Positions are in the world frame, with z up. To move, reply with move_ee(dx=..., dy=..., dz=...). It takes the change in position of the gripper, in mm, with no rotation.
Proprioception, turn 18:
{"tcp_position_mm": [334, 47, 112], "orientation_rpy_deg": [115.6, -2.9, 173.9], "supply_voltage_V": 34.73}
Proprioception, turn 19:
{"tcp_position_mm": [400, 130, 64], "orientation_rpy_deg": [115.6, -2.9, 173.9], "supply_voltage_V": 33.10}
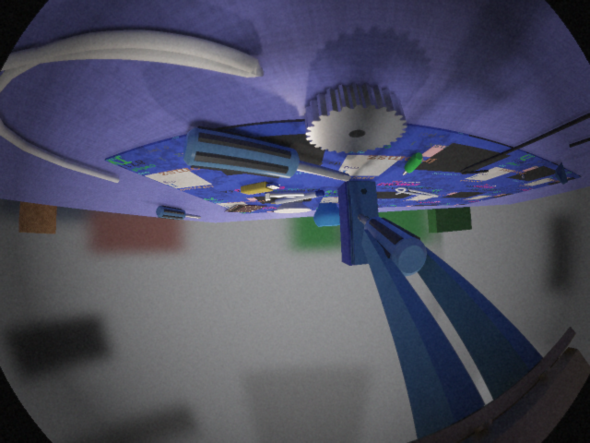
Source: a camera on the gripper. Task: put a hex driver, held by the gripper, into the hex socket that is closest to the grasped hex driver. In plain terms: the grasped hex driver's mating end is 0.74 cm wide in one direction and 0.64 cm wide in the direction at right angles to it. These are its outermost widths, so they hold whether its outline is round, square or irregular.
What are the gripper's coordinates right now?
[400, 130, 64]
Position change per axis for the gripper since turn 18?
[66, 83, -48]
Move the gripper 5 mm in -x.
move_ee(dx=-5, dy=0, dz=0)
